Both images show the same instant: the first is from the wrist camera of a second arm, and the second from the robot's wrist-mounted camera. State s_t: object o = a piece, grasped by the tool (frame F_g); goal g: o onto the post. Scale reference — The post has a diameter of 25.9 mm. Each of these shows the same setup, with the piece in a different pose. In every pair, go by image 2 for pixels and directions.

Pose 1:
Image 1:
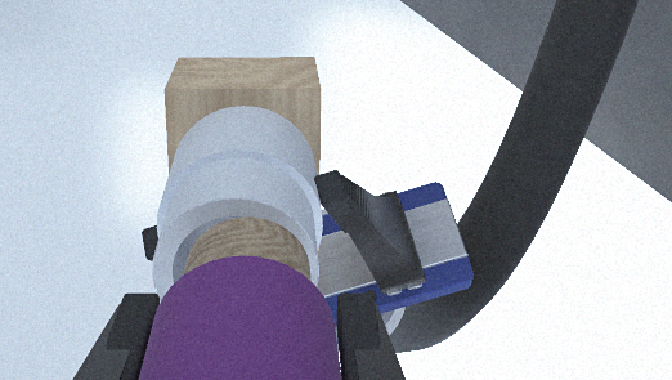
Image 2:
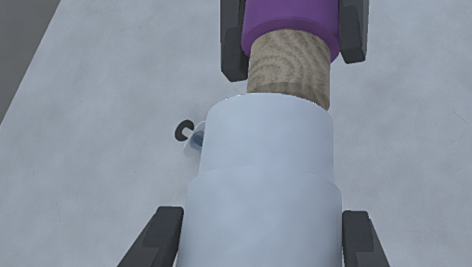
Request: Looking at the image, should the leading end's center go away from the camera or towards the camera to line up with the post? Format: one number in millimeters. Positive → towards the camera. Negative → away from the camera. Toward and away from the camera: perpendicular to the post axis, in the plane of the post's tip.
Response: -3.9
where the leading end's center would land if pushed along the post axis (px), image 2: [272, 102]

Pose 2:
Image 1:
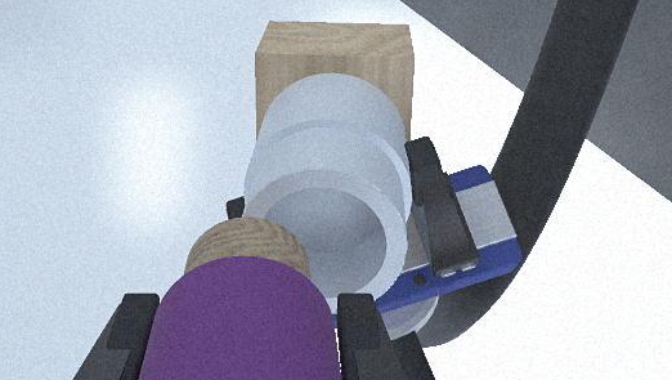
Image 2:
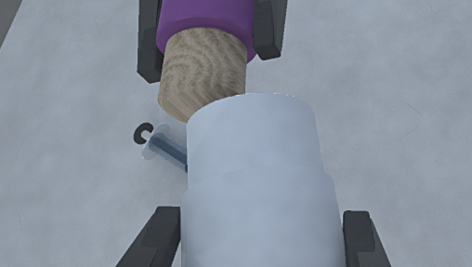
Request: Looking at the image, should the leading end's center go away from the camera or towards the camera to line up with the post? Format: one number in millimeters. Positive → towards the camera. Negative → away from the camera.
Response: -5.2
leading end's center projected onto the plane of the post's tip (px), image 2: [252, 103]

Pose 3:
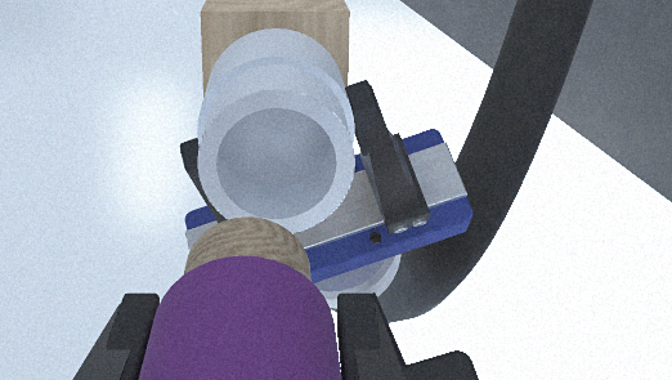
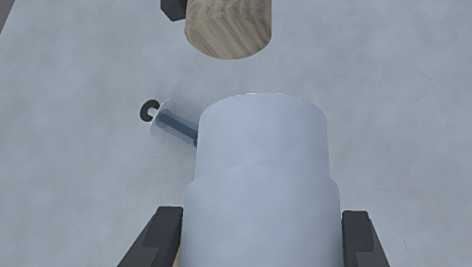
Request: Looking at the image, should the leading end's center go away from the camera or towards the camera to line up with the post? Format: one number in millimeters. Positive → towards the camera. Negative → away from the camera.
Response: 10.3
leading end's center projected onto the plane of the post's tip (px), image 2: [263, 59]

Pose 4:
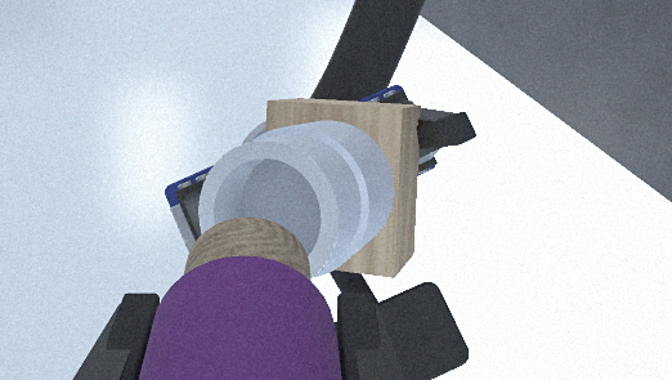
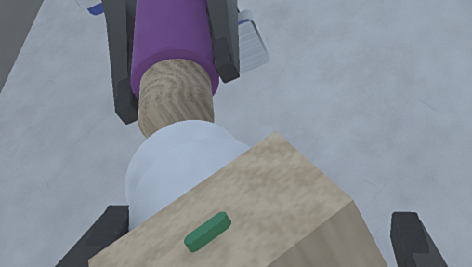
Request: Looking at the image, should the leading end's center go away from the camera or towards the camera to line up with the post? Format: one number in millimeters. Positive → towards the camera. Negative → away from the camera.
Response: -2.4
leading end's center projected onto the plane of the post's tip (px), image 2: [184, 119]

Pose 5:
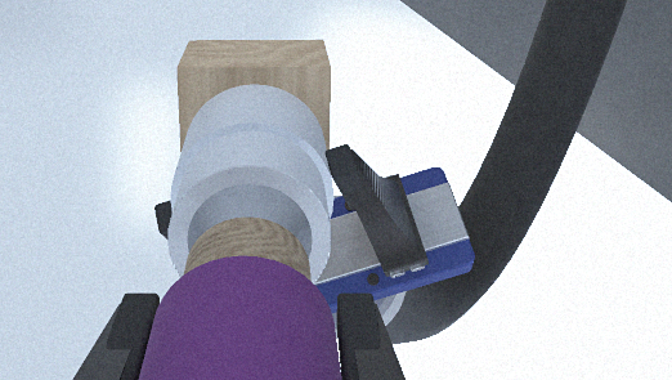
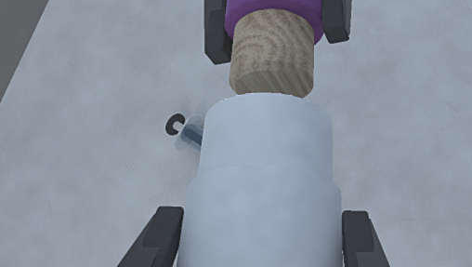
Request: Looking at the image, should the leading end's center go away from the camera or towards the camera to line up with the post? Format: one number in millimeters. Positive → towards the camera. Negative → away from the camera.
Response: 0.0
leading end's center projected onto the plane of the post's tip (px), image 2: [271, 89]

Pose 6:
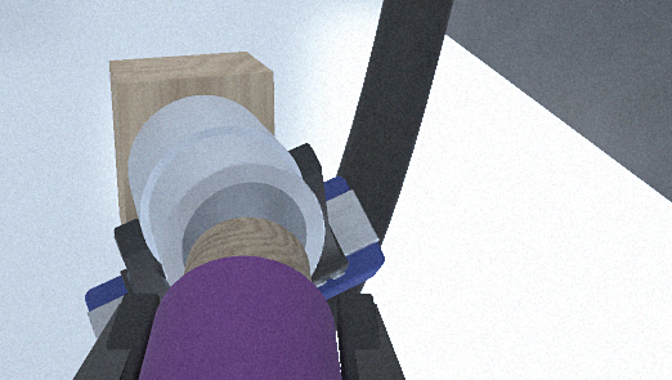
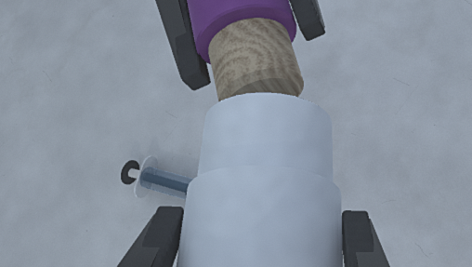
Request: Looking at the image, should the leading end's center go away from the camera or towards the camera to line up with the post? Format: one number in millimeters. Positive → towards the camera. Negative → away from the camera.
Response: 2.1
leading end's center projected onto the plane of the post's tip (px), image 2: [263, 103]
